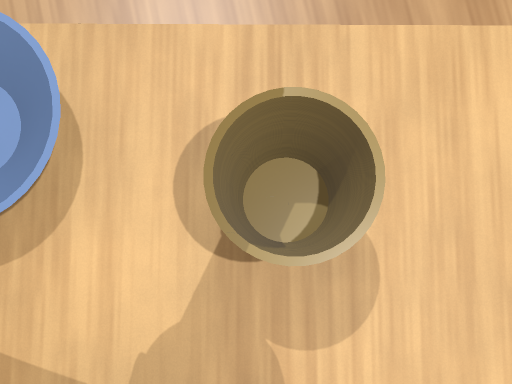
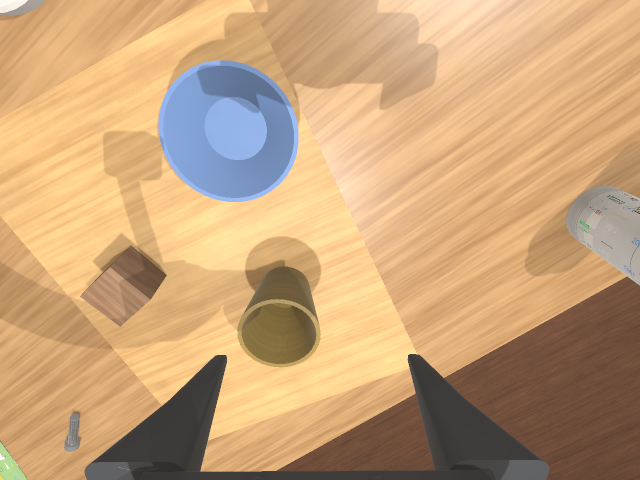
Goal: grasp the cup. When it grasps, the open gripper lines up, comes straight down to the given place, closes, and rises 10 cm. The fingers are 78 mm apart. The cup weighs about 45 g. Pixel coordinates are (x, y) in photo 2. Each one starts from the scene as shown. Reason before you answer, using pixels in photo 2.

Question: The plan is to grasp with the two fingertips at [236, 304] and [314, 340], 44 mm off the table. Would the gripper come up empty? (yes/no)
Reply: Way in: clear.
The fingers overlap it by 28 mm from their tips.
Width at the pads: 65 mm
Once gripped, the pads press on it about 10° from head-on.
Weight: about 45 g
Center of mass: [282, 308], 11 mm horizontally from the middle of where it's gripped
The pads can hold that.
Answer: no

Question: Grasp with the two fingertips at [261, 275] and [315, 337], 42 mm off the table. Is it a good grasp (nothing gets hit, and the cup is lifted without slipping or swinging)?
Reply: Way in: clear.
The fingers overlap it by 30 mm from their tips.
Width at the pads: 65 mm
Once gripped, the pads press on it about 10° from head-on.
Weight: about 45 g
Center of mass: [282, 308], 9 mm horizontally from the middle of where it's gripped
The pads can hold that.
Answer: Yes

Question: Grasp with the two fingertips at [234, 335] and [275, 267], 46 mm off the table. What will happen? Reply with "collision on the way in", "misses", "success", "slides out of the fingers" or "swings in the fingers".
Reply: Way in: clear.
The fingers overlap it by 26 mm from their tips.
They meet a corner or a slope.
That's too steep for friction to hold.
Answer: slides out of the fingers
